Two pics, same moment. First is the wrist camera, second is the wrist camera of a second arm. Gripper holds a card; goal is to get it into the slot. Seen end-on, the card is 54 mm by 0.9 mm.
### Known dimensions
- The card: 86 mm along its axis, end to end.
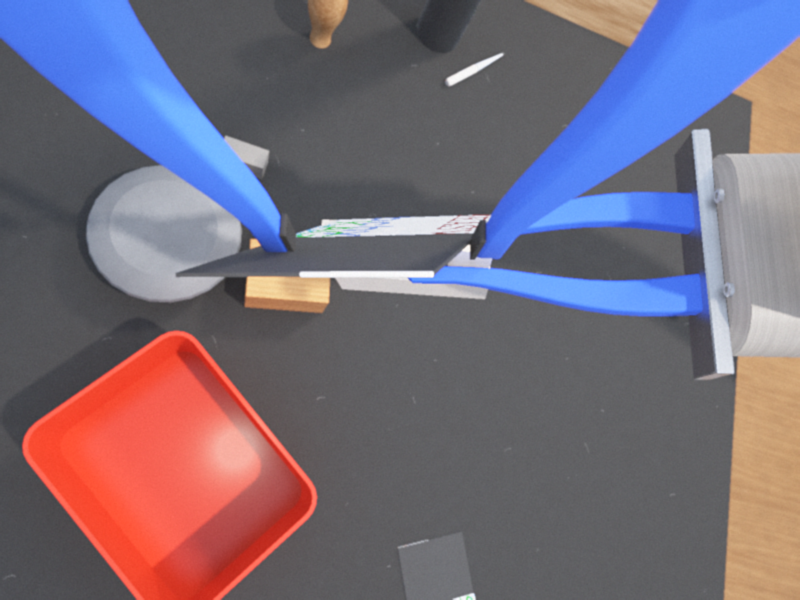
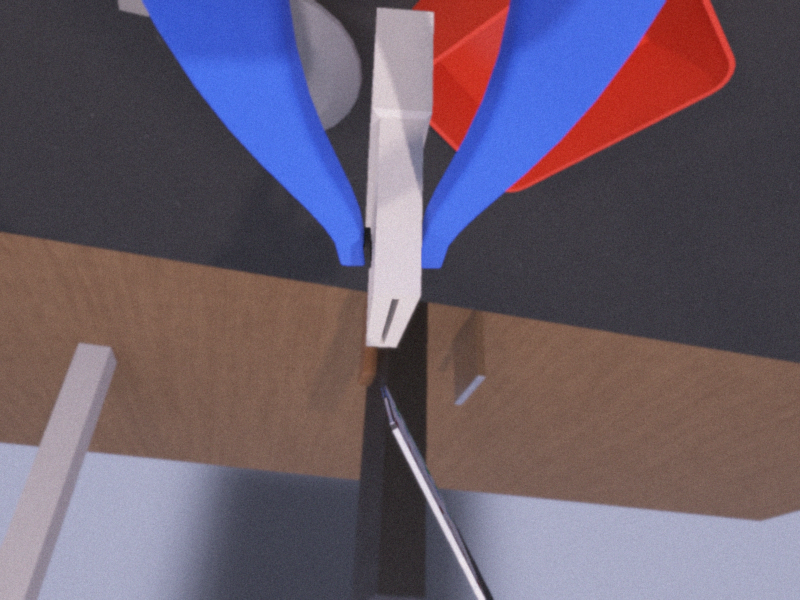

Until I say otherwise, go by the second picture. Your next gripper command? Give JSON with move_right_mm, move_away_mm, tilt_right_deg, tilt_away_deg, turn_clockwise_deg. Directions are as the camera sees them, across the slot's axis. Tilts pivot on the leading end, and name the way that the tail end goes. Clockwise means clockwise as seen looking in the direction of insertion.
{"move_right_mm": 0.0, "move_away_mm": 4.4, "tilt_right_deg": -29, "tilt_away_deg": -15, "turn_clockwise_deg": 4}
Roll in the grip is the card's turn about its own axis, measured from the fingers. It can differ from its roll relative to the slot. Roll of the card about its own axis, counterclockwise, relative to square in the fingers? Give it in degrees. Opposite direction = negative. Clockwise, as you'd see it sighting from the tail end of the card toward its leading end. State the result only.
6
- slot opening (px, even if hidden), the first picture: (406, 236)
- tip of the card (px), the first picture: (417, 218)
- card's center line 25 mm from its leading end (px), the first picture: (393, 229)
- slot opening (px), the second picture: (387, 326)
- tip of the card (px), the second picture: (385, 397)
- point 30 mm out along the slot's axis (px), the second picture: (383, 459)
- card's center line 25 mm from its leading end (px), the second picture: (436, 497)
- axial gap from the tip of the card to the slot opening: 17 mm
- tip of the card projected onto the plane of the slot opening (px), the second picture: (387, 322)
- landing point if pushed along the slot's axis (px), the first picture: (419, 236)
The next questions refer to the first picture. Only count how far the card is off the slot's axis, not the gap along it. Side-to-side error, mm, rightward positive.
4 mm
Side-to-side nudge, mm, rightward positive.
-4 mm
